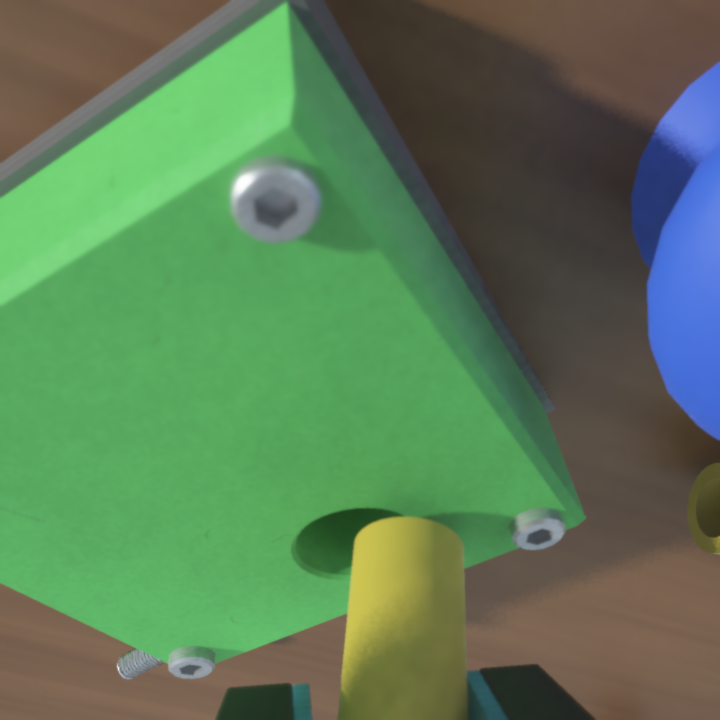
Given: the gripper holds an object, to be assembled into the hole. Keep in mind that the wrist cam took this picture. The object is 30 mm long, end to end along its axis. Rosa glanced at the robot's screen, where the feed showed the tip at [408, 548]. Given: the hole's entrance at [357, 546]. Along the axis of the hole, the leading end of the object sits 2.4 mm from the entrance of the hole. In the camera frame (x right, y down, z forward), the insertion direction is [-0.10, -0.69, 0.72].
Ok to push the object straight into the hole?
Not yet. Tilt the object's rear end 10.0° right, pivoting on its tip. Move the object 6.4 mm left and 1.7 mm away from the camera. Then guide it straight in.
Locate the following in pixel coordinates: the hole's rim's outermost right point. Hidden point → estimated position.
[418, 537]
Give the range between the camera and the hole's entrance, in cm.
9.6 cm
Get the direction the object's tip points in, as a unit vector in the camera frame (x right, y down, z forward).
[0.08, -0.69, 0.72]
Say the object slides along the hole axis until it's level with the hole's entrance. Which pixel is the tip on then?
[405, 532]
